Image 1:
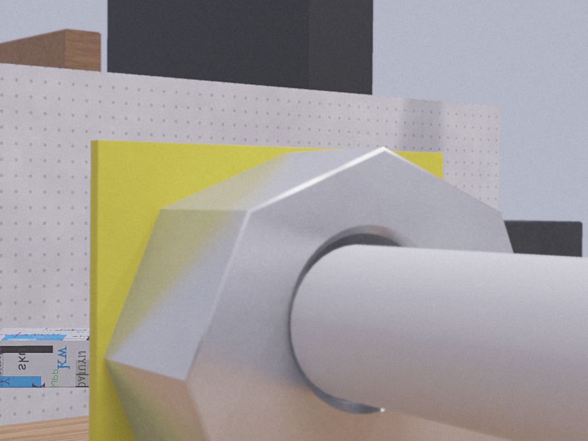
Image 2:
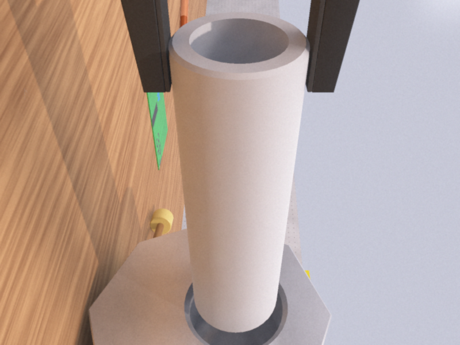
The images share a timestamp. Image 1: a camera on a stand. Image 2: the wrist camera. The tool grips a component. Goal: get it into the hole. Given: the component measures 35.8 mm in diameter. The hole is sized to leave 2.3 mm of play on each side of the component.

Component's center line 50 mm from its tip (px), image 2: (236,216)
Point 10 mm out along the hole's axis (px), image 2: (236,290)
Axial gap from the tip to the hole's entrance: 0.0012 m
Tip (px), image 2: (235,293)
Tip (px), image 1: (356,322)
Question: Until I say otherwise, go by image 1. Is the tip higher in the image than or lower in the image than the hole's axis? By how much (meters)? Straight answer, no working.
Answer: Lower, 0.0010 m
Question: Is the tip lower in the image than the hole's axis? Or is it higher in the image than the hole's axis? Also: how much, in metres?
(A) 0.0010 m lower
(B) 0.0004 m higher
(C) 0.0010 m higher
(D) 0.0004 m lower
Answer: A
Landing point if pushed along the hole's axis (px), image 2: (235,295)
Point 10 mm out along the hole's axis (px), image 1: (394,323)
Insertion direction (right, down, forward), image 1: [-0.52, -0.01, 0.85]
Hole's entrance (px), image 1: (368,319)
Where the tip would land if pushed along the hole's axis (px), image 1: (353,321)
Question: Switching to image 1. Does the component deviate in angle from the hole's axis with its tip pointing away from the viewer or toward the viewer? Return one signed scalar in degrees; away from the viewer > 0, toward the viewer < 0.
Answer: 0
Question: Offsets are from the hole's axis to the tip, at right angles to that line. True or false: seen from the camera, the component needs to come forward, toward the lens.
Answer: False
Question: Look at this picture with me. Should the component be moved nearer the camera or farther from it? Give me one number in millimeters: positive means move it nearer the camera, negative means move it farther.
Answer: -4.1 mm
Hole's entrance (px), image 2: (235,303)
